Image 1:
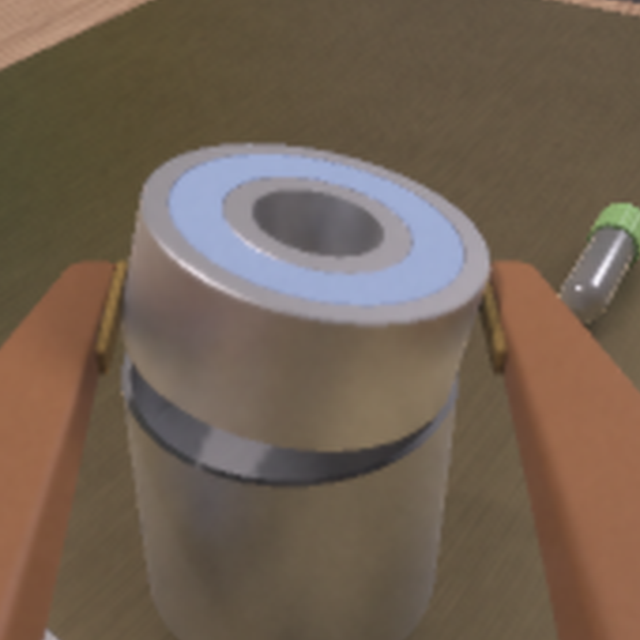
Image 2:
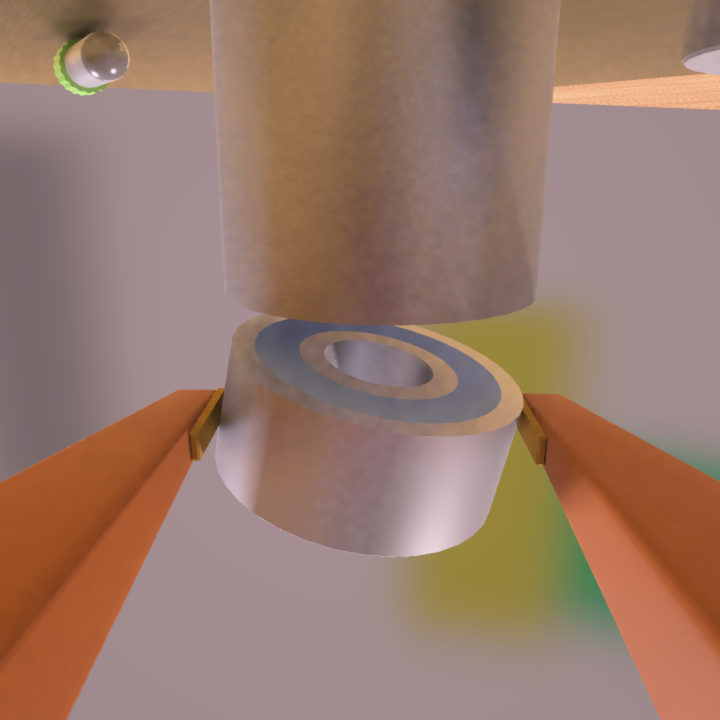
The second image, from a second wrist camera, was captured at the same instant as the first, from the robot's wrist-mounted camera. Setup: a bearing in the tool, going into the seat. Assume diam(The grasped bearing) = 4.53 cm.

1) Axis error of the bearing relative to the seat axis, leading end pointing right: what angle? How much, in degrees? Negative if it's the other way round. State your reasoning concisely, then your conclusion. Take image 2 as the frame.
Leading end at (379, 362)
10 mm back along its center line: (365, 419)
If it were straight, that would be at (378, 422)
The difference has a component of 12.6 px left
At about 6.3 px/mm, that's 12.6 / 6.3 = 2.0 mm
Its back end leans asin(2.0 / 10) = 12° that way, so its leading end points right
Final answer: 12

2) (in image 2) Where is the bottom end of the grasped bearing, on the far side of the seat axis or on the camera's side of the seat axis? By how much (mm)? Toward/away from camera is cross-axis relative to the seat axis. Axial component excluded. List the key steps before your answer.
Image 2: leading end at (379, 362), seat at (379, 288)
Image 1: leading end at (289, 341), seat at (289, 367)
Let g be the gap along the axis, d the offset away from image 2's camera, and s the offset to the right in image 2
s ≈ 0.1 mm
In image 2 it looks 11.3 mm out along the axis: 0.98 g - 0.19 d = 11.3
In image 1 it looks 3.5 mm out along the axis: 0.75 g + 0.66 d = 3.5
Solving: g = 10.3 mm, d = -6.4 mm
Final answer: camera's side, 6.4 mm

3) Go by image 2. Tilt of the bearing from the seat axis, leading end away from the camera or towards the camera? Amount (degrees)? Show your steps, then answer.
Leading end at (379, 362)
10 mm back along its center line: (365, 419)
If it were straight, that would be at (378, 422)
The difference has a component of 1.9 px away from the camera
At about 2.36 px/mm, that's 1.9 / 2.36 = 0.8 mm
Its back end leans asin(0.8 / 10) = 5° that way, so its leading end points towards the camera
Final answer: towards, 5°
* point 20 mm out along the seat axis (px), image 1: (289, 256)
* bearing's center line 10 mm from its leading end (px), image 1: (303, 280)
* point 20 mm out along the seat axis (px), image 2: (377, 406)
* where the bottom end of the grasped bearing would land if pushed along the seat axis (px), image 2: (380, 296)
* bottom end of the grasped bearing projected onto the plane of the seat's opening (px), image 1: (289, 396)

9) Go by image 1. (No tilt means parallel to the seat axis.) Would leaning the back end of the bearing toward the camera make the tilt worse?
No

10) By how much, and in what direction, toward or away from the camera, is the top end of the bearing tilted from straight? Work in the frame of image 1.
5° away from the camera
